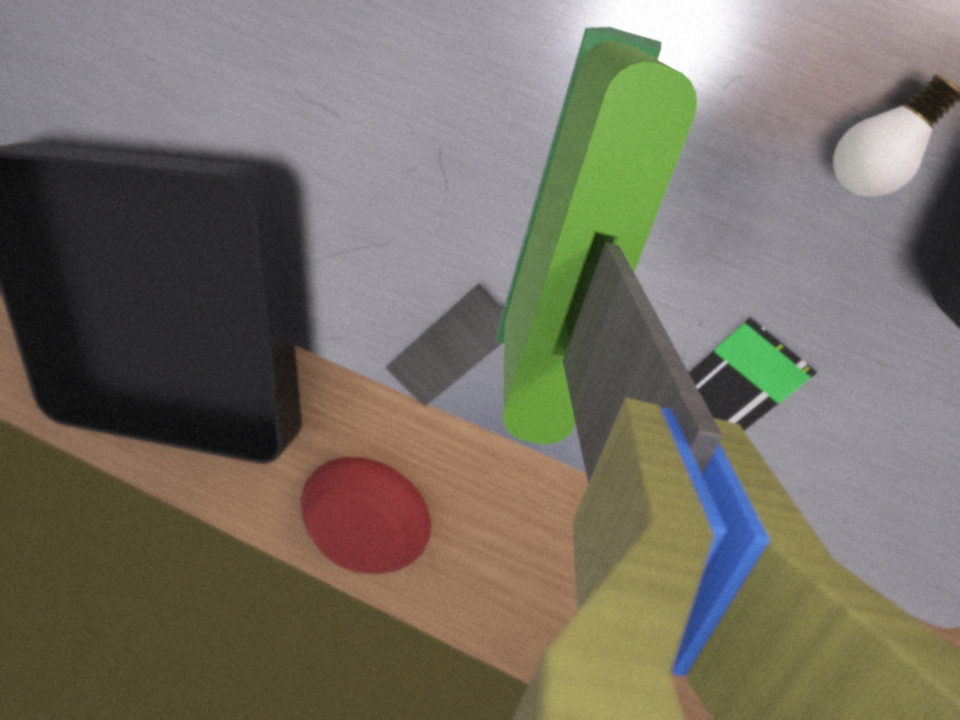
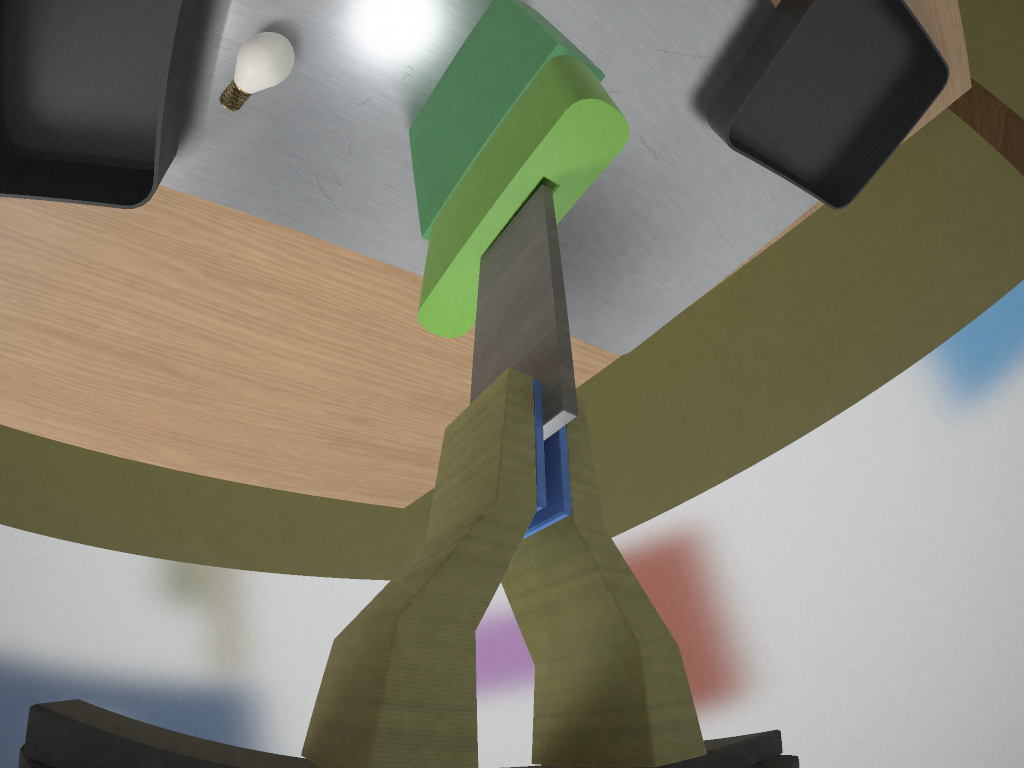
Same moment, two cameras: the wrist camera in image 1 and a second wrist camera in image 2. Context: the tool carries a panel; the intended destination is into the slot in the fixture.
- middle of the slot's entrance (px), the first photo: (582, 299)
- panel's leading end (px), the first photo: (589, 305)
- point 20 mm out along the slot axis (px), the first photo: (591, 339)
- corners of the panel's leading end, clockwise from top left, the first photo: (605, 241), (619, 245), (575, 363), (562, 360)
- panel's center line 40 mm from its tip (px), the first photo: (619, 394)
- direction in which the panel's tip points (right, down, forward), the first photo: [0.01, -0.47, 0.88]
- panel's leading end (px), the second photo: (514, 225)
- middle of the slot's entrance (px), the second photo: (517, 222)
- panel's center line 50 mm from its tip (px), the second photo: (515, 354)
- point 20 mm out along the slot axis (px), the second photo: (521, 262)
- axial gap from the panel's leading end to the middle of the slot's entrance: 3 mm
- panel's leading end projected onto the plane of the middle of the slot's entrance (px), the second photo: (513, 220)
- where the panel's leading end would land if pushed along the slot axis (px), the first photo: (588, 300)

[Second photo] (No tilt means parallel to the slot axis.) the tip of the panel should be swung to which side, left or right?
left

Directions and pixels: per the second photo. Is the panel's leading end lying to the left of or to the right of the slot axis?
left

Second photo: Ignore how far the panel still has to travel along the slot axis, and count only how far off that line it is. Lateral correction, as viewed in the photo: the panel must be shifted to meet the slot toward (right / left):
Right

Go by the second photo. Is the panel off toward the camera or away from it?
toward

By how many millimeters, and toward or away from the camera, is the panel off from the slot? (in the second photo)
1 mm toward the camera.

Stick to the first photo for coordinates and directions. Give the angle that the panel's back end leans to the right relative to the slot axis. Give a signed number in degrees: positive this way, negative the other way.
2.1

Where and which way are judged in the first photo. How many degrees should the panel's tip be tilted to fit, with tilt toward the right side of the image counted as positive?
2.1°
